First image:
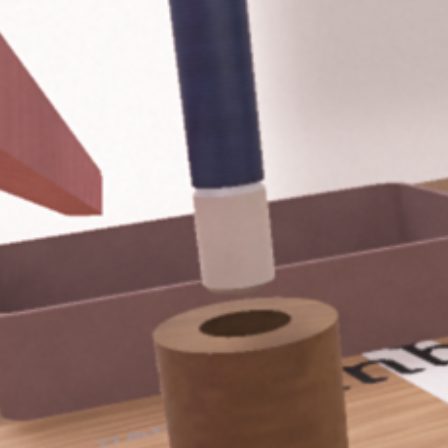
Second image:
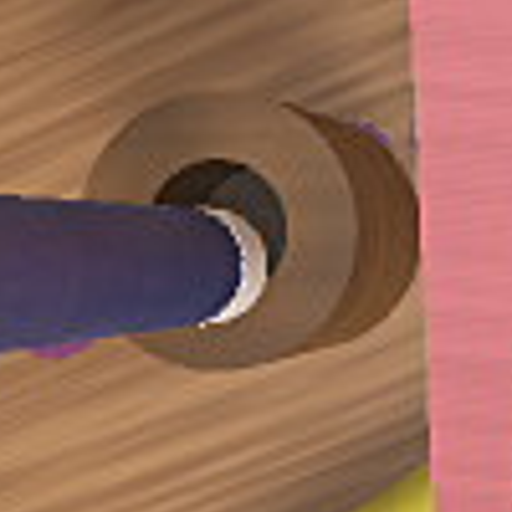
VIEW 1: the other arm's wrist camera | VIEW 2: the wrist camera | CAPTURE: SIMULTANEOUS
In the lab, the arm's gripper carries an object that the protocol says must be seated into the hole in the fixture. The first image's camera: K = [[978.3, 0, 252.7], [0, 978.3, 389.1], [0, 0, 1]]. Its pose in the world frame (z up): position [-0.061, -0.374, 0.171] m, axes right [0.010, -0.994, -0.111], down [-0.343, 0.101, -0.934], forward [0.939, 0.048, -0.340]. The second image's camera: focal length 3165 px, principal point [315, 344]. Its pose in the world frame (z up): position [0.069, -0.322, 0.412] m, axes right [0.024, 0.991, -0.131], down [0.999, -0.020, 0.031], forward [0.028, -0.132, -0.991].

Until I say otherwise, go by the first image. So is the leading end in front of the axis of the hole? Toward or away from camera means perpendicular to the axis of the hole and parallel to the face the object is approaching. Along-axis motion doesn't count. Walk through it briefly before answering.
Leading end at [239, 286], hole at [245, 322]
Gap along the axis ≈ 4.3 mm
Pushed straight in, it lands at [243, 316]
Its miss has a component of 6.2 px away from the viewer
Scale that way ≈ 1.99 px/mm
Offset = 6.2 / 1.99 = 3.1 mm
Answer: no
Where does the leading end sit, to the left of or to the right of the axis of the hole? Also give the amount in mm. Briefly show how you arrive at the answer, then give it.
Leading end at [239, 286], hole at [245, 322]
Gap along the axis ≈ 4.3 mm
Pushed straight in, it lands at [243, 316]
Its miss has a component of 1.1 px to the left
Scale that way ≈ 7.3 px/mm
Offset = 1.1 / 7.3 = 0.2 mm
Answer: 0.2 mm left
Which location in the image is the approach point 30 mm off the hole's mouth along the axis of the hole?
[217, 93]
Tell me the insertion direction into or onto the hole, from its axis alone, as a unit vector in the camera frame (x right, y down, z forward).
[0.11, 0.93, 0.34]
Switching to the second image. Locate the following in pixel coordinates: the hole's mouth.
[216, 230]
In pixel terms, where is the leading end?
[213, 265]
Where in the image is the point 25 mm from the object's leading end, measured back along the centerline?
[159, 267]
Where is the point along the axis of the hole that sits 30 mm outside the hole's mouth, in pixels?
[155, 228]
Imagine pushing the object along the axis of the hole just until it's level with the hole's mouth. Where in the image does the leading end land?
[220, 265]
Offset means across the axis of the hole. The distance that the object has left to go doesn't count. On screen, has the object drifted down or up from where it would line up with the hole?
Down
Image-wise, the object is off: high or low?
Low
